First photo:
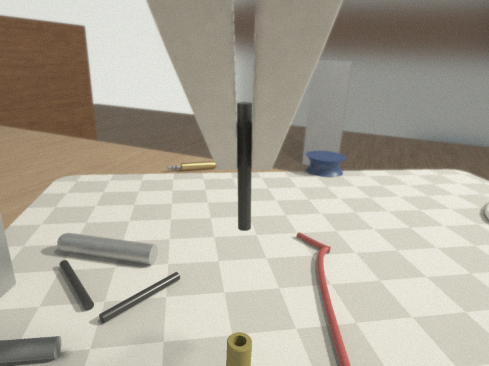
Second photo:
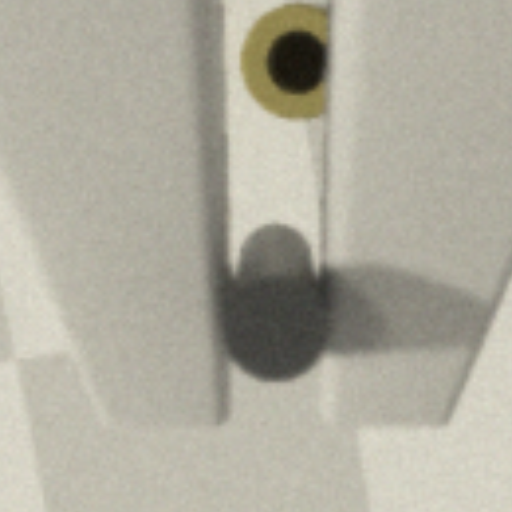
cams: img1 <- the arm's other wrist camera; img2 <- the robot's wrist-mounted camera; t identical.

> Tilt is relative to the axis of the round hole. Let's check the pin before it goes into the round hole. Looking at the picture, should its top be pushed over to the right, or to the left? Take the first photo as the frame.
Right
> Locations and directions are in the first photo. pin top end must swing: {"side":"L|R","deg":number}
{"side":"R","deg":2}
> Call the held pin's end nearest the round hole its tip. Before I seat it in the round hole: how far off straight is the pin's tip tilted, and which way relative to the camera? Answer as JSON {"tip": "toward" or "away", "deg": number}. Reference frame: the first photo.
{"tip": "away", "deg": 2}
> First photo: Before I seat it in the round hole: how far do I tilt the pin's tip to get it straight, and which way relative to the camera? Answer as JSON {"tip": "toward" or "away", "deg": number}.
{"tip": "toward", "deg": 2}
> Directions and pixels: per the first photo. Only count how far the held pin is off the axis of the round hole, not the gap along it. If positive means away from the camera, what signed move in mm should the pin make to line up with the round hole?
-11 mm
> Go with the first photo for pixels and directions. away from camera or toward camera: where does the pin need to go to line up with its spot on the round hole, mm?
toward camera, 11 mm
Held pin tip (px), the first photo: (244, 227)
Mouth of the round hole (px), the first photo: (239, 340)
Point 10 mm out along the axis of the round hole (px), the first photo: (240, 317)
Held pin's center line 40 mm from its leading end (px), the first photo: (244, 109)
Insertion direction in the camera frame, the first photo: [-0.04, 0.94, 0.34]
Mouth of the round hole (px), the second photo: (297, 62)
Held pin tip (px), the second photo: (275, 260)
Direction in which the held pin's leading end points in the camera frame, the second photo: [0.00, -0.18, 0.98]
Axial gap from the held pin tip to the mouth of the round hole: 38 mm
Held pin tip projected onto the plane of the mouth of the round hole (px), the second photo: (296, 212)
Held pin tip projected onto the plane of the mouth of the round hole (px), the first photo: (240, 317)
